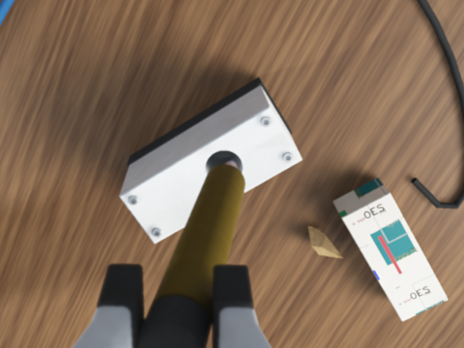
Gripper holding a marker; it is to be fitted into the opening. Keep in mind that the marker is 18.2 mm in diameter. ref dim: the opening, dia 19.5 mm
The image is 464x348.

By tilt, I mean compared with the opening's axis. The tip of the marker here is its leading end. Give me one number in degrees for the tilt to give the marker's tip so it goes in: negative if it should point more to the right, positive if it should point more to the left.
+9°

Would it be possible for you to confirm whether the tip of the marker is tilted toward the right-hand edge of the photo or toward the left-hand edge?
It is tilted toward the right-hand edge.

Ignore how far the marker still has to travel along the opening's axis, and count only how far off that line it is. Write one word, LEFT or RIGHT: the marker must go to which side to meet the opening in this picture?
LEFT

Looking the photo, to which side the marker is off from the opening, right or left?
Right

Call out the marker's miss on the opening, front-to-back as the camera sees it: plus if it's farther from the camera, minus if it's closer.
-7 mm

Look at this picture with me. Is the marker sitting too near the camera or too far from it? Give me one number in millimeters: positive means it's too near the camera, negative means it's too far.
+7 mm

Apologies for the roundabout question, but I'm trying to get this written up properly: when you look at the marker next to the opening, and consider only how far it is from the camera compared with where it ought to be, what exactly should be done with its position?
Move it farther from the camera
